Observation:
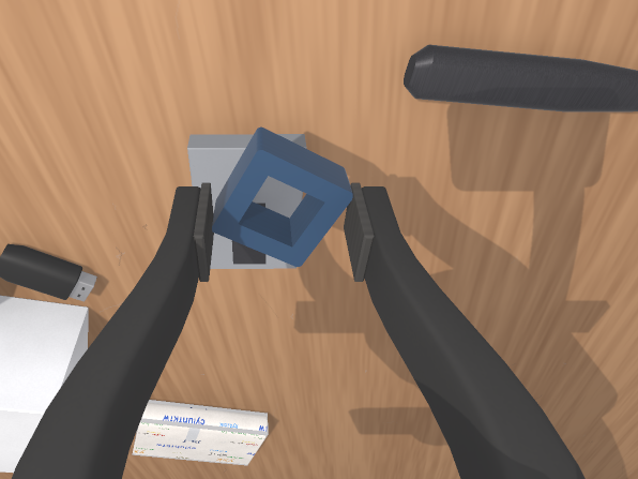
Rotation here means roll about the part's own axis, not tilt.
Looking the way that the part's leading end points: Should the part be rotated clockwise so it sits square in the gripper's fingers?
No

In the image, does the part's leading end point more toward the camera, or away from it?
Away
